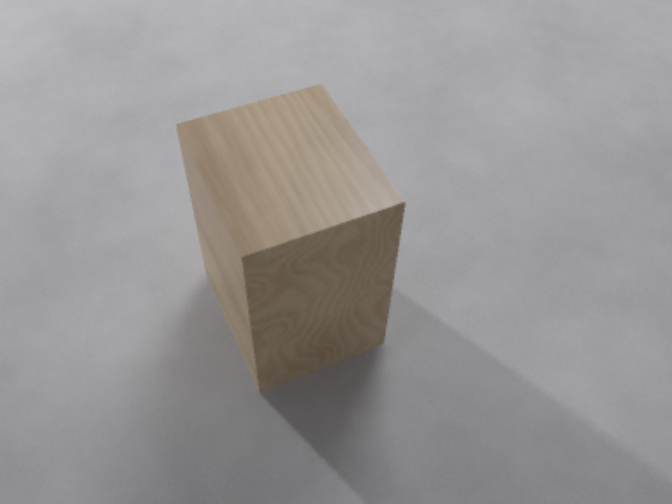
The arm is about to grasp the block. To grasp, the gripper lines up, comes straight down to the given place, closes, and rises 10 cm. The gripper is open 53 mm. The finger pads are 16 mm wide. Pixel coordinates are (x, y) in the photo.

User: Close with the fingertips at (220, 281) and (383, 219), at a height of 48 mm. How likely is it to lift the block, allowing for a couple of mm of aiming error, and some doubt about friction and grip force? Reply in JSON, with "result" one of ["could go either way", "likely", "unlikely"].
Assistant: {"result": "likely"}
